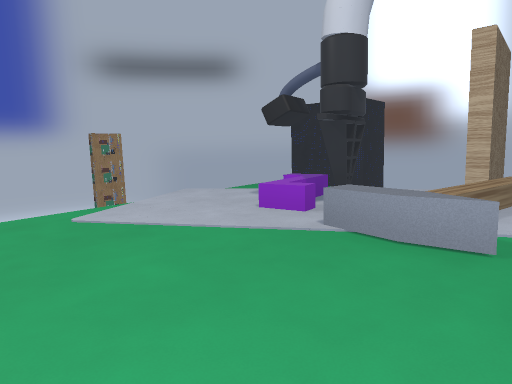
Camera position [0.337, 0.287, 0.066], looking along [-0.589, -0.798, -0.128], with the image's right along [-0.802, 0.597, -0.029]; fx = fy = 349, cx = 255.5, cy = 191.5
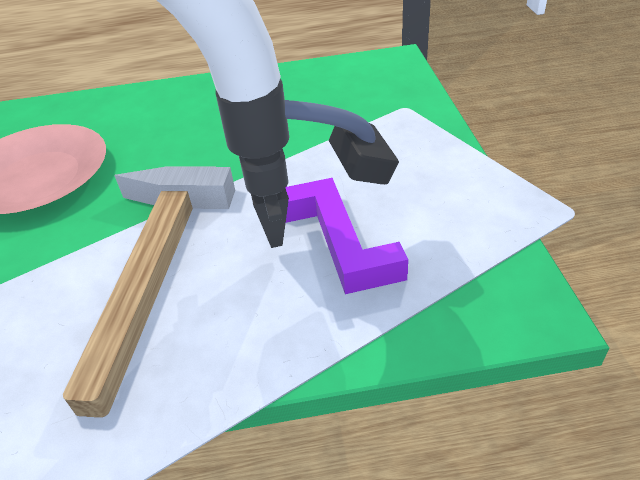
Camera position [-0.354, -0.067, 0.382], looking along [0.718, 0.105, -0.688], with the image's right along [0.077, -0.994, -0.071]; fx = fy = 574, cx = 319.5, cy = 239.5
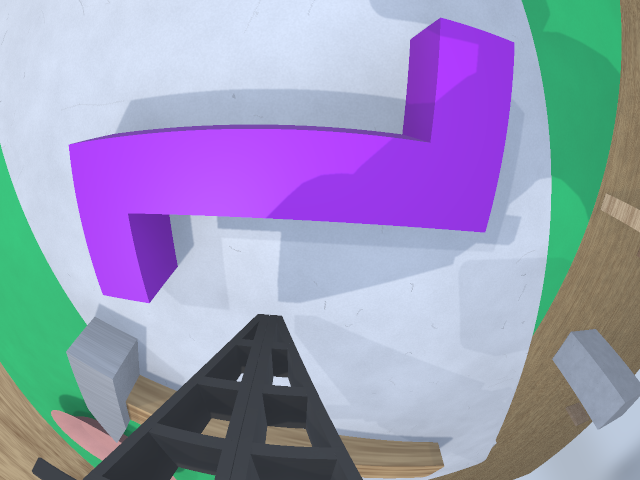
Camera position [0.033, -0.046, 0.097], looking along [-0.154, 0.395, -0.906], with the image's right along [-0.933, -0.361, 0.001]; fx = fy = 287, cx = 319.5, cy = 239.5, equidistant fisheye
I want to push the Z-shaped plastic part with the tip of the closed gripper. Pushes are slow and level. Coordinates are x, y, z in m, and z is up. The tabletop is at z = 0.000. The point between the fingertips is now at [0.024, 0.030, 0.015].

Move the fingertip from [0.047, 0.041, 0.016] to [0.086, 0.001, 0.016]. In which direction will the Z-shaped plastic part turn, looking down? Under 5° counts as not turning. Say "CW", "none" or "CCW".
CW
